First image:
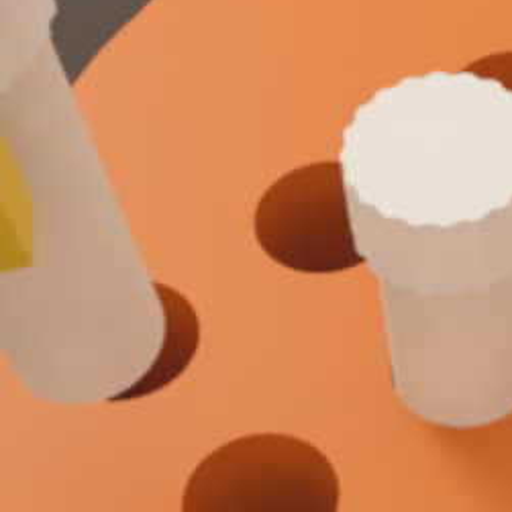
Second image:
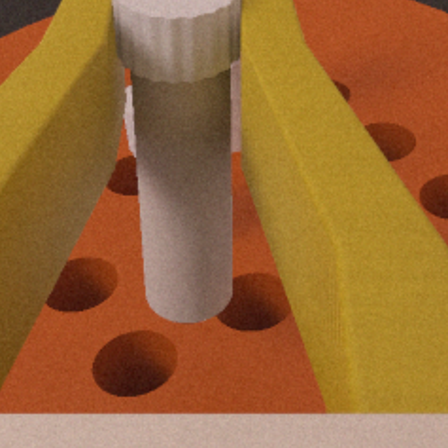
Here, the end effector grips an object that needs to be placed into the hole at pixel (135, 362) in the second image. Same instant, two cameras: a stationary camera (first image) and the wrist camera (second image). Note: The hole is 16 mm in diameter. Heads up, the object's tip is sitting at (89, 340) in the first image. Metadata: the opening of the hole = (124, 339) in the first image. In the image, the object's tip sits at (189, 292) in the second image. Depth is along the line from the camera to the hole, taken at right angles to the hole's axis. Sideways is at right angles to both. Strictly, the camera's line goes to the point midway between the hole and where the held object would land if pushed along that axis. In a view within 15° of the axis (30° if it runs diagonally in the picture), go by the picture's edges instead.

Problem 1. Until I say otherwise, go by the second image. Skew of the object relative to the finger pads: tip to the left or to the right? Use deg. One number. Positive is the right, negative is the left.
0
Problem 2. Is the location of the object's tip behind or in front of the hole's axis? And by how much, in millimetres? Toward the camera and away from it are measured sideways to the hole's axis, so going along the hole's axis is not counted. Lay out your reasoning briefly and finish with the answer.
The second image: tip at (189, 292), hole at (135, 362)
The first image: tip at (89, 340), hole at (124, 339)
Let g be the gap along the axis, d the offset away from the second image's camera, and s the offset to the right in the second image
s ≈ 11.8 mm
In the second image it looks 9.0 mm out along the axis: 0.71 g + 0.71 d - 0.03 s = 9.0
In the first image it looks -3.3 mm across the axis (right is positive): 1.0 d = -3.3
Solving: g = 16.5 mm, d = -3.3 mm
Final answer: 3.3 mm in front
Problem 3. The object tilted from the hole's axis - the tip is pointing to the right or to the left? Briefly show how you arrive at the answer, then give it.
Tip at (189, 292)
50 mm back along its center line: (180, 57)
If it were straight, that would be at (150, 47)
The difference has a component of 26.6 px to the right
At about 6.52 px/mm, that's 26.6 / 6.52 = 4.1 mm
Its rear end leans asin(4.1 / 50) = 5° that way, so its tip points to the left
Final answer: left
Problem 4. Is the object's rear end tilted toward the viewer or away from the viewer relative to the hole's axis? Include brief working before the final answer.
If it were straight, the object would be seen about 48° from end-on
It's seen about 43° from end-on
Its rear end leans 48 - 43 = 5° toward the viewer, so its tip points away from the viewer
Final answer: toward
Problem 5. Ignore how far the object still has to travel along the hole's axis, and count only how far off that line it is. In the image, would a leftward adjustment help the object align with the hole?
Yes
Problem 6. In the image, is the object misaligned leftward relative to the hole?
No
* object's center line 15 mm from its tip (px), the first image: (51, 260)
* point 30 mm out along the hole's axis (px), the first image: (75, 157)
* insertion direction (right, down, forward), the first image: [0.02, 0.68, 0.73]
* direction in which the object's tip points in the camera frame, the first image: [0.07, 0.60, 0.80]
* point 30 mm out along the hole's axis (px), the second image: (109, 235)
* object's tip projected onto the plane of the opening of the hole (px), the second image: (200, 361)
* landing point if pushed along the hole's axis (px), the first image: (116, 435)
